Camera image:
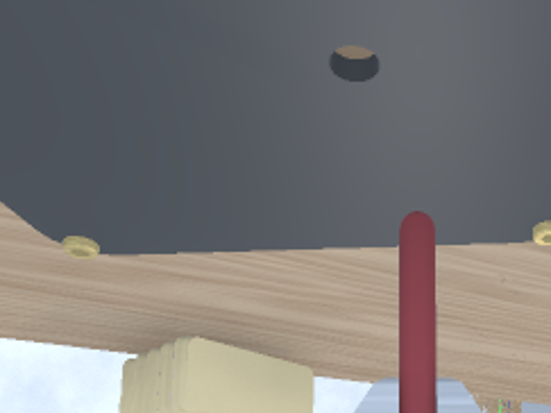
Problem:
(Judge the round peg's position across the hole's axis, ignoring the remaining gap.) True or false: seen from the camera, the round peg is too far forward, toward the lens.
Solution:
False

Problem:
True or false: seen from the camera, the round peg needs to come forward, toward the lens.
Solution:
True

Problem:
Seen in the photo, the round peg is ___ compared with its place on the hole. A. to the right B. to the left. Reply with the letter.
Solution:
A
